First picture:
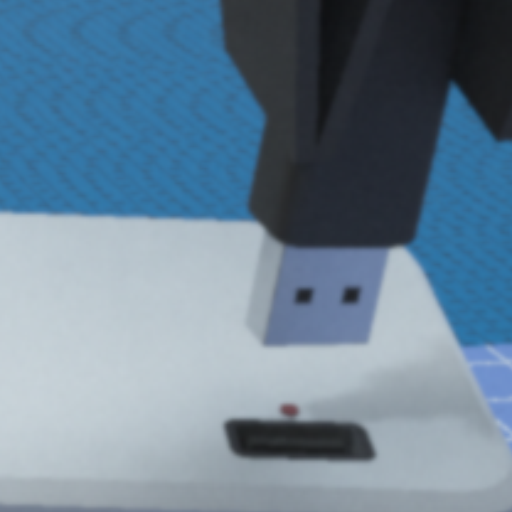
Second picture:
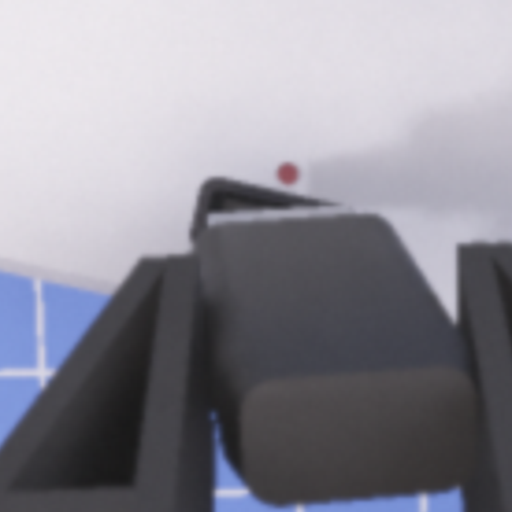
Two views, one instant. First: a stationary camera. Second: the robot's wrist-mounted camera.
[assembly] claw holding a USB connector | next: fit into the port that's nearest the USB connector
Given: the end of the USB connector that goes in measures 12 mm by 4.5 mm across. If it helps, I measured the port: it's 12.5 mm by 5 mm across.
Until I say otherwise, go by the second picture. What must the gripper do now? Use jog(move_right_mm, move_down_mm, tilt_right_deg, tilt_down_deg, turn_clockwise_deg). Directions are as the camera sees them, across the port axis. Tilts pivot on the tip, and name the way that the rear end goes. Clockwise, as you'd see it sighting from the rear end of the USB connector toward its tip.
jog(-0.6, 2.1, -6, -1, 16)

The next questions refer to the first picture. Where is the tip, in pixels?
(306,335)

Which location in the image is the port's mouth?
(299,440)

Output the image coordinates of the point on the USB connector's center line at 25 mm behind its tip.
(356,106)

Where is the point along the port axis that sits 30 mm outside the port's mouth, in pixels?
(330,168)

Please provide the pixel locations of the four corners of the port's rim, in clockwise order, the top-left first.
(233,424), (355,428), (365,455), (241,451)

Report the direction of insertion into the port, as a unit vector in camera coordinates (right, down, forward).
[-0.05, 0.96, 0.28]

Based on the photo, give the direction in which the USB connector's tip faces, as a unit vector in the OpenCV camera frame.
[-0.15, 0.95, 0.26]

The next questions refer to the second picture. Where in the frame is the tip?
(280,235)

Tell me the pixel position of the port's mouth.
(274,229)

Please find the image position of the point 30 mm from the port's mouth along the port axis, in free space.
(273,326)

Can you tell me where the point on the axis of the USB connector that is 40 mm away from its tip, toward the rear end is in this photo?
(343,393)

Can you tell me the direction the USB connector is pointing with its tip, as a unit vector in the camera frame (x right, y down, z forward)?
[-0.15, -0.36, 0.92]

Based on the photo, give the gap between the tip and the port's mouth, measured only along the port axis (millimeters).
11 mm

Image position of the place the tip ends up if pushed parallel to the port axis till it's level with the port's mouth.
(280,206)

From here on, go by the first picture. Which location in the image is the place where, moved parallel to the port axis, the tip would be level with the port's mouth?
(295,428)
